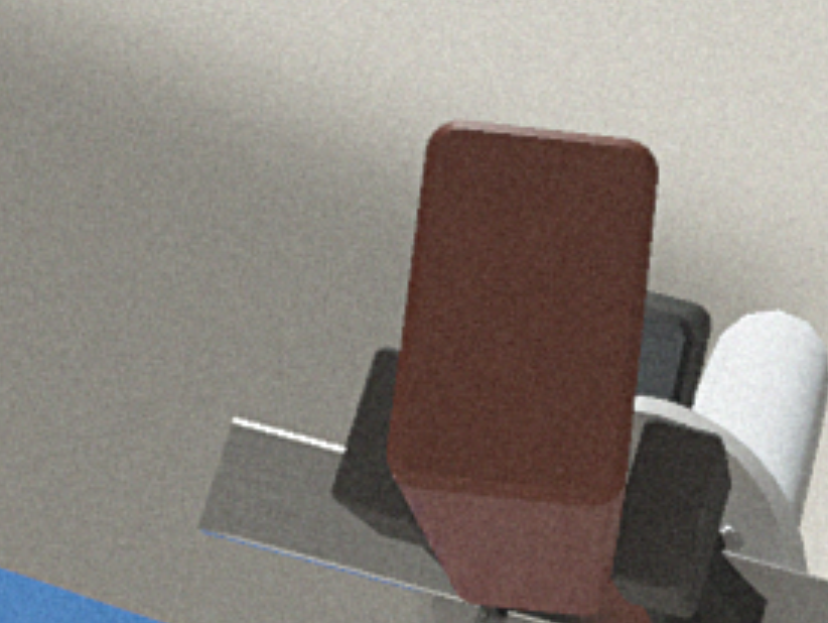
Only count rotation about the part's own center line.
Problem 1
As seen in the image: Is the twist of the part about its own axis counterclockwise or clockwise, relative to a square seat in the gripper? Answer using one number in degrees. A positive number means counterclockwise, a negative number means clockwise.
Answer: 10
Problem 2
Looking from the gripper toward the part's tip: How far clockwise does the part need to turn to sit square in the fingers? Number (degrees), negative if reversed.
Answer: -10
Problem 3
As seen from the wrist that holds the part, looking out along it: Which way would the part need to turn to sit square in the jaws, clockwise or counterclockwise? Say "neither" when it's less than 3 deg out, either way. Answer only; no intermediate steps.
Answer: Counterclockwise
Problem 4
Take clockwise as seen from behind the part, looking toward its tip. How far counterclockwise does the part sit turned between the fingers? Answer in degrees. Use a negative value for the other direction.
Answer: -10
